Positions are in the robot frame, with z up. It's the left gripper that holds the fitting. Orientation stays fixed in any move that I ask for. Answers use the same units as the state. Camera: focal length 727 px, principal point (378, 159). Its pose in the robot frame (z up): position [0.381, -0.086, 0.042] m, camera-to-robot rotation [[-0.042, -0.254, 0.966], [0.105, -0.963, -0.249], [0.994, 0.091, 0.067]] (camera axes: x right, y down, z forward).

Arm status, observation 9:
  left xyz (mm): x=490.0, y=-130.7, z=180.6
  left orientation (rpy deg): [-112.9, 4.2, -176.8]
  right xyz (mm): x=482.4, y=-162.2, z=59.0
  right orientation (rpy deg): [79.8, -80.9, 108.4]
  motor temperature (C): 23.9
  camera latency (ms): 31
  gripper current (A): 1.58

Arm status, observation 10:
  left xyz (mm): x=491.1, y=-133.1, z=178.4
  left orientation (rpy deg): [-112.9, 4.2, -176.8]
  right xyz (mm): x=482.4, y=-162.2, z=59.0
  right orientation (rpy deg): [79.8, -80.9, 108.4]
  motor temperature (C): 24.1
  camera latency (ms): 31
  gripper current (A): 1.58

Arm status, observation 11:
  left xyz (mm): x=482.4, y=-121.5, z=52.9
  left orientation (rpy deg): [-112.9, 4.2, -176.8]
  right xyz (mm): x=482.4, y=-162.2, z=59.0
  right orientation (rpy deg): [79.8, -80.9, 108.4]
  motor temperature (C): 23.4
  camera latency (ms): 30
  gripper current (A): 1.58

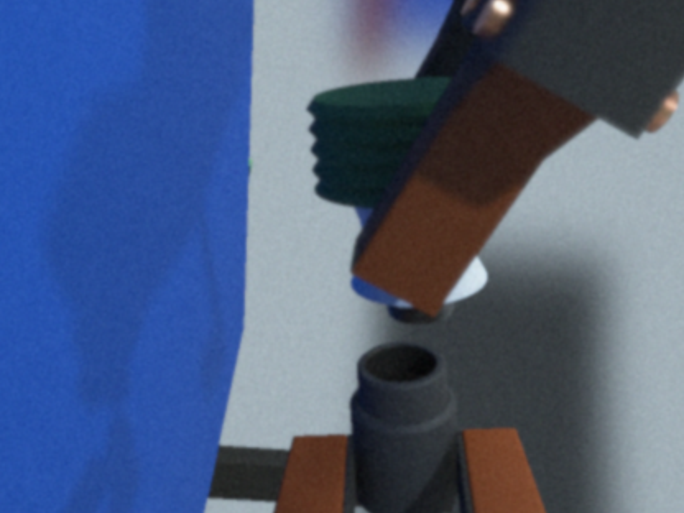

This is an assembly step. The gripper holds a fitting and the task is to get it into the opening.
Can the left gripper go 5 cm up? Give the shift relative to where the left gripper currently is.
x=0.0, y=0.0, z=50.0

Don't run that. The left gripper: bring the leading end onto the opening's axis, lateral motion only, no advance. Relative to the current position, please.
x=4.5, y=-0.5, z=-3.0

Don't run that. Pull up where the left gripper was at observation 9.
x=490.0, y=-130.7, z=180.6
